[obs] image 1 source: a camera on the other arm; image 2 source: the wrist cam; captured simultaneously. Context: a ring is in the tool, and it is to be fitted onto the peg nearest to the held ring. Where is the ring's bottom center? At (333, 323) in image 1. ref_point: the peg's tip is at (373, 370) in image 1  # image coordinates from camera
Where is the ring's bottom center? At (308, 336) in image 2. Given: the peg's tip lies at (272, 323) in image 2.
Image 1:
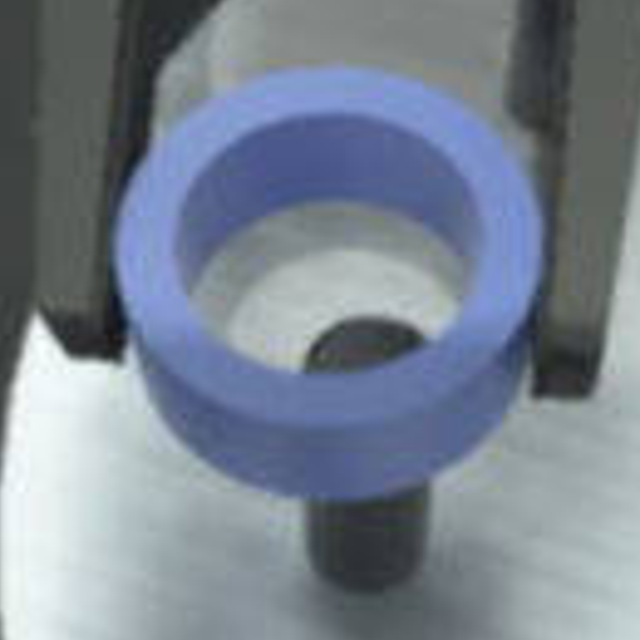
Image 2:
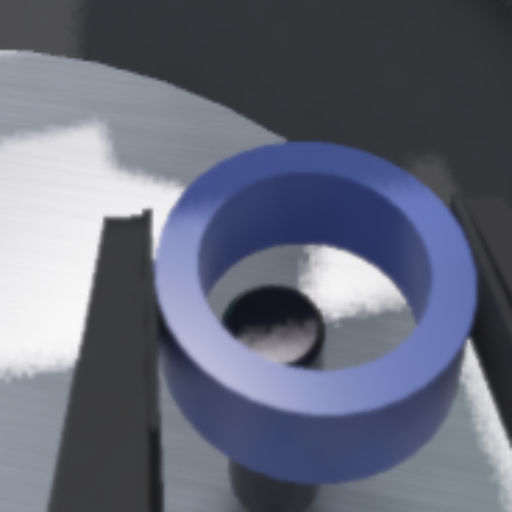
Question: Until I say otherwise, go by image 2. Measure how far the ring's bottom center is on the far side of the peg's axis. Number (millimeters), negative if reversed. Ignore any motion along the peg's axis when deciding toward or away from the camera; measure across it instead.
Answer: -2.4
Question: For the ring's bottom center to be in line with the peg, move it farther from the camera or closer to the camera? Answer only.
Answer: farther
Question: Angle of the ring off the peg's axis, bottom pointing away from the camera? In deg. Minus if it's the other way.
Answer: -0.3
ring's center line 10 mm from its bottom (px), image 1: (329, 252)
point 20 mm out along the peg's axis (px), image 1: (378, 226)
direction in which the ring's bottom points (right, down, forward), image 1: [0.03, 0.47, 0.88]
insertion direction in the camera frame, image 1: [-0.01, 0.47, 0.88]
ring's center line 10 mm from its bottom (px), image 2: (312, 275)
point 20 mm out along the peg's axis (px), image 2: (270, 199)
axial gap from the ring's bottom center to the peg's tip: 1.6 mm
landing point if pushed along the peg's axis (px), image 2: (308, 345)
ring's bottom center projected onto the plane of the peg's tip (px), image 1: (333, 334)
